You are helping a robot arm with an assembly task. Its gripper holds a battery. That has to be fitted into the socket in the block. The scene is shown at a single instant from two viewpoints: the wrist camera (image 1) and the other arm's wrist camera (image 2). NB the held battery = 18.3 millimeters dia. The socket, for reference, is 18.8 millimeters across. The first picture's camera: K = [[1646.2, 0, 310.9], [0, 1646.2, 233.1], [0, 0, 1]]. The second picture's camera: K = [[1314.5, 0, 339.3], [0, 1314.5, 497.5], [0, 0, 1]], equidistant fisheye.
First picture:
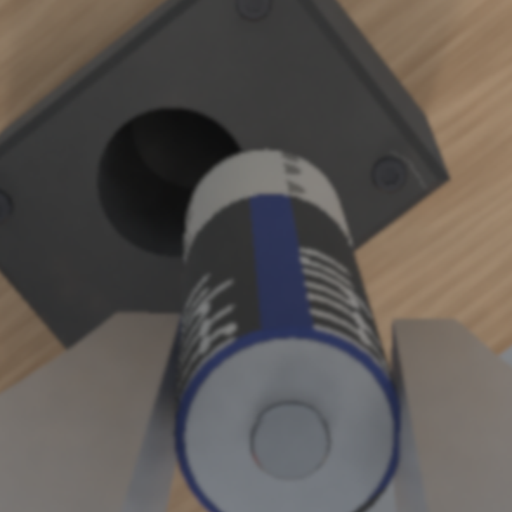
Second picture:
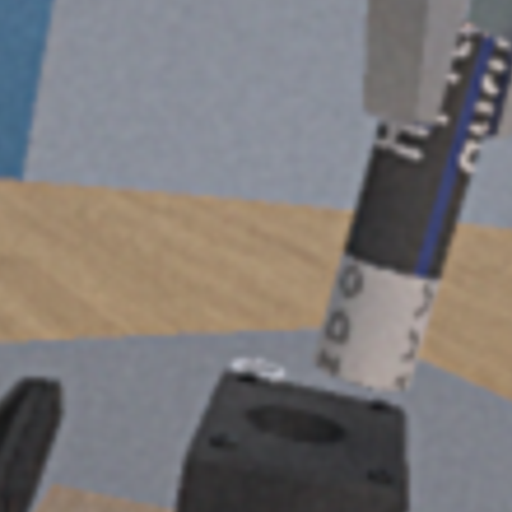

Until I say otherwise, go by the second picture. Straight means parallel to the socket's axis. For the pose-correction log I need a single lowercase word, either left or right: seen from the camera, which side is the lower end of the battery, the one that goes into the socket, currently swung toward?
left
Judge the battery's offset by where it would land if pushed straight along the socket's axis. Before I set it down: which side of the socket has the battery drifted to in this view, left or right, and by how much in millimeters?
Right, 9.3 millimeters
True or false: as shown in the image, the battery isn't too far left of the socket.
True
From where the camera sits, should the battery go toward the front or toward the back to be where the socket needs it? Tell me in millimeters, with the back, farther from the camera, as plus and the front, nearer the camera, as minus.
-7.3 mm
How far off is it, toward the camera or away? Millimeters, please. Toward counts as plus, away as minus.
-7.3 mm
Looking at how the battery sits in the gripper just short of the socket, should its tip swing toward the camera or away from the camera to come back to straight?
Its tip should swing 1.9° away from the camera.
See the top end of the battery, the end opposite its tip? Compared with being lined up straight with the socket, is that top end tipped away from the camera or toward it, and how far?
Away from the camera, 1.9 degrees.
